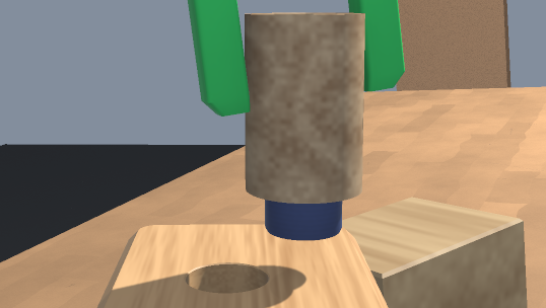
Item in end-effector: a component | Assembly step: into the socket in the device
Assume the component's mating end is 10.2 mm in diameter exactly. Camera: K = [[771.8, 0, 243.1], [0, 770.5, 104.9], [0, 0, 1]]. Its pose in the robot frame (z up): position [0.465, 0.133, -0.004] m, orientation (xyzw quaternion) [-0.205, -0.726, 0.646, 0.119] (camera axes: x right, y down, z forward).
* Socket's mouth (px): [227, 277]
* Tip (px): [303, 229]
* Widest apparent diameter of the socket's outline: 83 px
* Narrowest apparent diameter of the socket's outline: 30 px
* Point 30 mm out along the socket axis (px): [225, 47]
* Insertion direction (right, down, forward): [0.00, 0.99, 0.14]
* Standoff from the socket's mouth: 5.6 mm
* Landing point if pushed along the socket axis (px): [303, 269]

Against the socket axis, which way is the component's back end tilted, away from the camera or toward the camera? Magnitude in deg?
0.0 deg

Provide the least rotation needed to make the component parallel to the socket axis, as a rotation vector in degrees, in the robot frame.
[0, 0, 0]

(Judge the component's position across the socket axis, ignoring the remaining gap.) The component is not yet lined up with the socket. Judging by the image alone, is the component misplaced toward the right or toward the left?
Toward the right

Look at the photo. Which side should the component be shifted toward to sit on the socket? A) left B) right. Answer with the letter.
A

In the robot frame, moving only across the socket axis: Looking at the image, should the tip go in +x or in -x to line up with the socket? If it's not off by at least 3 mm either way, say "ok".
+x

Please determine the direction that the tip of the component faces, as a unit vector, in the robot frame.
[0.08, -0.04, -1.00]

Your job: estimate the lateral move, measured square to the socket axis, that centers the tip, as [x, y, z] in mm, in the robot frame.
[10.2, -2.2, 0.9]

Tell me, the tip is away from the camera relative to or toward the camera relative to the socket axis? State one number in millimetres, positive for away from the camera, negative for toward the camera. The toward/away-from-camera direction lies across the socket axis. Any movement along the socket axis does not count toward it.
2.9

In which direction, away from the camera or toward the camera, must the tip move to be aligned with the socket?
Toward
